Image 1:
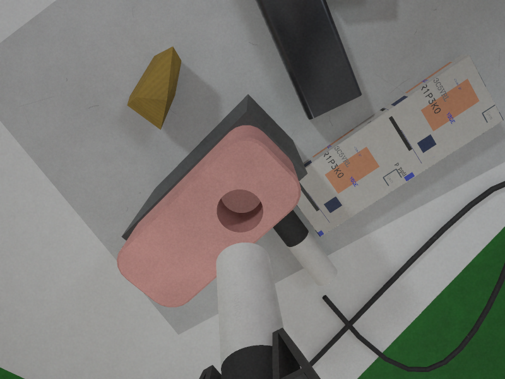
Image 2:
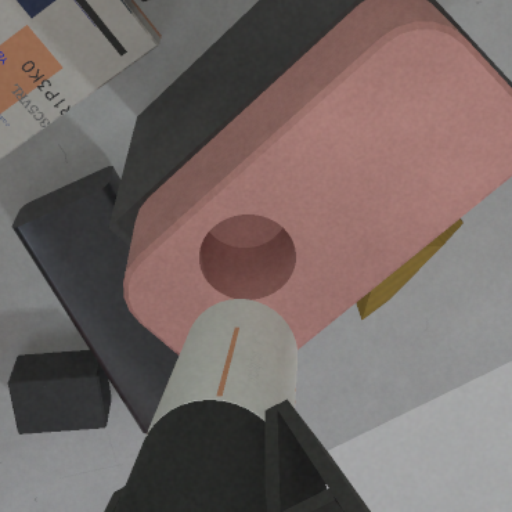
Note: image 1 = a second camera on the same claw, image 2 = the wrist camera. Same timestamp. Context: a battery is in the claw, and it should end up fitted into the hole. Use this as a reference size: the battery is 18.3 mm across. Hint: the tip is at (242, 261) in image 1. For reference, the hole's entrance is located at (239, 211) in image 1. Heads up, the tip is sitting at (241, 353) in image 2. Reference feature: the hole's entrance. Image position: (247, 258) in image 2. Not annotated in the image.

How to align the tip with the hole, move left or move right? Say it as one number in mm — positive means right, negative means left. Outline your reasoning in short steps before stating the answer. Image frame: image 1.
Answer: Tip at (242, 261), hole at (239, 211)
Gap along the axis ≈ 36.2 mm
Pushed straight in, it lands at (244, 218)
Its miss has a component of 5.4 px right
Scale that way ≈ 2.36 px/mm
Offset = 5.4 / 2.36 = 2.3 mm
=> -2.3
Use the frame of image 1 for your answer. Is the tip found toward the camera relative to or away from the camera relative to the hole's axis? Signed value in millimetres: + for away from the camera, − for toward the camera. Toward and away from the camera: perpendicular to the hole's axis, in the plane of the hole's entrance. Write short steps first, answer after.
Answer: Image 1: tip at (242, 261), hole at (239, 211)
Image 2: tip at (241, 353), hole at (247, 258)
Let g be the gap along the axis, d the offset away from image 1's camera, and s the offset to the right in image 1
s ≈ 2.3 mm
In image 1 it looks 17.0 mm out along the axis: 0.39 g + 0.92 d - 0.02 s = 17.0
In image 2 it looks 15.1 mm out along the axis: 0.5 g - 0.86 d - 0.11 s = 15.1
Solving: g = 36.2 mm, d = 3.2 mm
=> 3.2
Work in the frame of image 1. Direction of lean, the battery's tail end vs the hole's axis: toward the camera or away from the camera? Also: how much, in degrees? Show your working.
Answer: If it were straight, the battery would be seen about 30° from end-on
It's seen about 45° from end-on
Its tail end leans 45 - 30 = 15° away from the camera, so its tip points toward the camera
=> 15 degrees away
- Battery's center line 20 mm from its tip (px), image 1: (248, 309)
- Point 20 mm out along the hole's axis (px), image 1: (238, 231)
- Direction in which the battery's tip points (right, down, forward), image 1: [-0.11, -0.56, 0.82]
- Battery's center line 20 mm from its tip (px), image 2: (229, 407)
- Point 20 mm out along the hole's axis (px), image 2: (250, 314)
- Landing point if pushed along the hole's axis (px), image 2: (237, 242)
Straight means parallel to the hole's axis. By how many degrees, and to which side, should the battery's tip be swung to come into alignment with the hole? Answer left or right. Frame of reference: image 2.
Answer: 6 degrees, left
